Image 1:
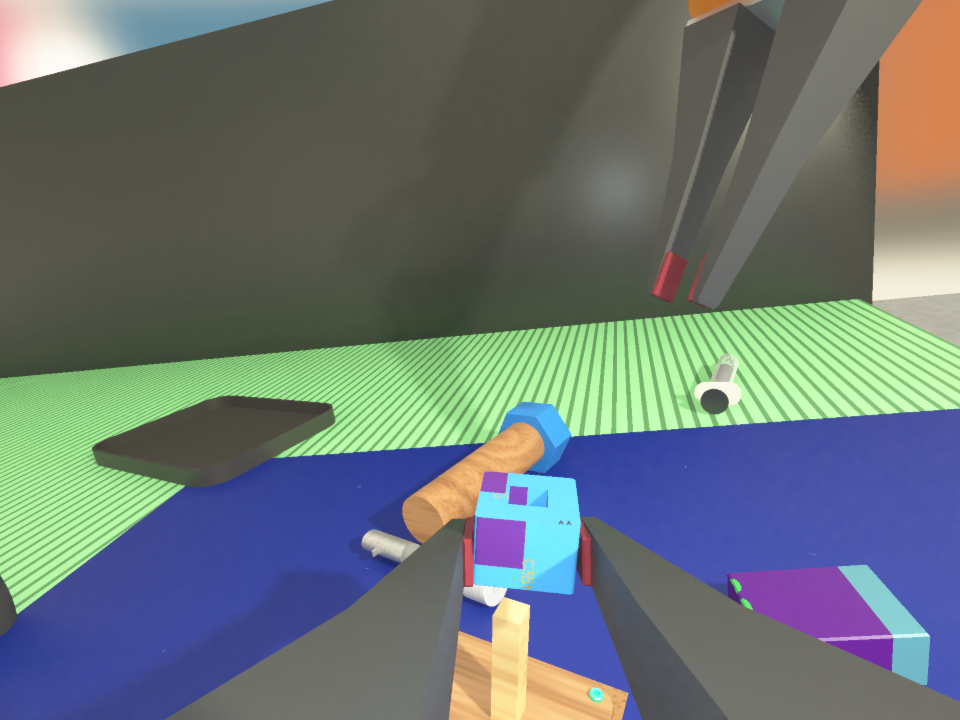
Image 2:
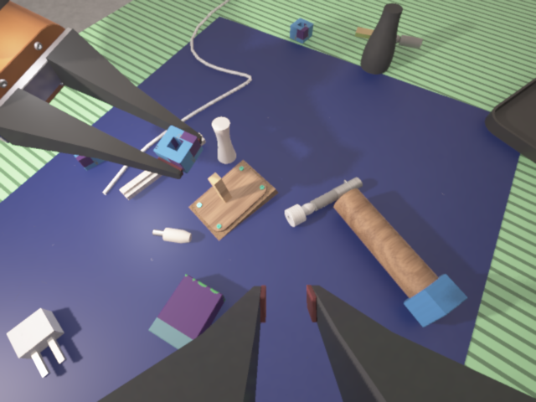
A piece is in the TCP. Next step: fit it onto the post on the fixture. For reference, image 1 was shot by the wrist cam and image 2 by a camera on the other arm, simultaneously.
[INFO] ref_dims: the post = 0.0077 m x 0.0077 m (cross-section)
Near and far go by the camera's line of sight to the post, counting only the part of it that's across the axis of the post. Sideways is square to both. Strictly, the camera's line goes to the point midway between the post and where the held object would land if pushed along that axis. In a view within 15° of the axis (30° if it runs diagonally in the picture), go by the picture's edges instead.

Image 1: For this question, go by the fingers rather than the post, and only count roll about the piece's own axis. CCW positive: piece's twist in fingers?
-5°

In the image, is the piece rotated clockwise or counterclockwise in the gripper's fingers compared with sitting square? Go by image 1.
clockwise

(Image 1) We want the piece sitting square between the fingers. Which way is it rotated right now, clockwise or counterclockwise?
Right now it's rotated clockwise, by 5°.

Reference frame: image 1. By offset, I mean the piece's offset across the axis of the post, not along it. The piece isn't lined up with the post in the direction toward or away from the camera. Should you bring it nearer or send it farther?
Farther

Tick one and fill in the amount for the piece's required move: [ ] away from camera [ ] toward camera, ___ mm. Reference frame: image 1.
Away from camera, 15.6 mm

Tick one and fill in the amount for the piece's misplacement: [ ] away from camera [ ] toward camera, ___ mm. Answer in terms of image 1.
Toward camera, 15.6 mm

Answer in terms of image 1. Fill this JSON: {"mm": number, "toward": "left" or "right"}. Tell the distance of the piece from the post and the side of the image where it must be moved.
{"mm": 2.6, "toward": "left"}

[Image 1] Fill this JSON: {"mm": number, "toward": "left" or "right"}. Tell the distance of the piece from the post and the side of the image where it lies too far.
{"mm": 2.6, "toward": "right"}

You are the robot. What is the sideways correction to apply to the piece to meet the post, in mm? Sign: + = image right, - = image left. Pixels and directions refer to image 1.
-2.6 mm

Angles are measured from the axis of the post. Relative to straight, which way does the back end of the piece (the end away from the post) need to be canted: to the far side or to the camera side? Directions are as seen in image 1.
Camera side

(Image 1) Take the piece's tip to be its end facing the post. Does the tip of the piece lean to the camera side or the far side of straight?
It leans to the camera side, by 5°.

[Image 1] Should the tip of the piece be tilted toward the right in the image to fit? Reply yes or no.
yes

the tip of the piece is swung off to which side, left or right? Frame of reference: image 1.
left

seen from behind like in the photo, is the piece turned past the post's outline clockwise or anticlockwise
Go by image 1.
anticlockwise

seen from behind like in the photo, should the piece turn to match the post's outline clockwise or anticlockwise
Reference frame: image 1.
clockwise
